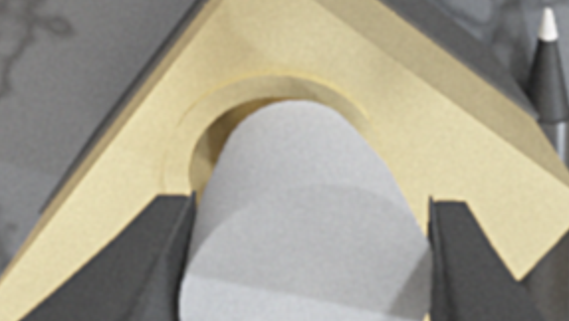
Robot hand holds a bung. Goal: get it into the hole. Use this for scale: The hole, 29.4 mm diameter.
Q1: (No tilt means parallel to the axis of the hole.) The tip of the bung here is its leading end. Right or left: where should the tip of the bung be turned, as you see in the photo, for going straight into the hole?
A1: right
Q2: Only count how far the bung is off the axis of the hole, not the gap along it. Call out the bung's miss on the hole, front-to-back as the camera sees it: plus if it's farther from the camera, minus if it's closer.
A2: -5.0 mm
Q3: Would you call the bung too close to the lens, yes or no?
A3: Yes
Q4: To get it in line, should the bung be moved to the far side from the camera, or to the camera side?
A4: To the far side from the camera, 5.0 mm.
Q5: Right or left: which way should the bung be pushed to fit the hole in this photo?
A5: It should be pushed to the left.
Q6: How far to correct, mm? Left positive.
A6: 2.5 mm
